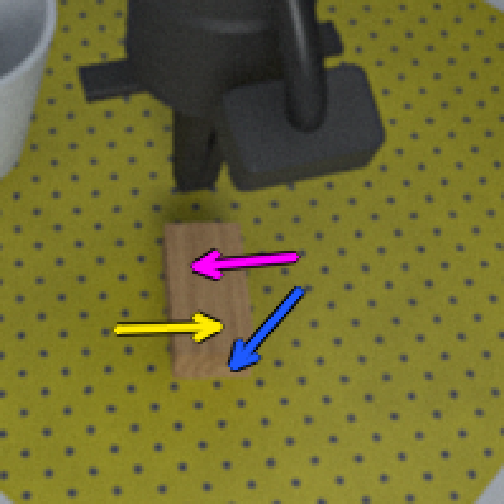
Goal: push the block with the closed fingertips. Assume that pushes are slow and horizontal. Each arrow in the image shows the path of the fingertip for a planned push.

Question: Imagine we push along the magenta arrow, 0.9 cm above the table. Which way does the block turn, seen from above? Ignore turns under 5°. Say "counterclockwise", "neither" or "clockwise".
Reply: counterclockwise
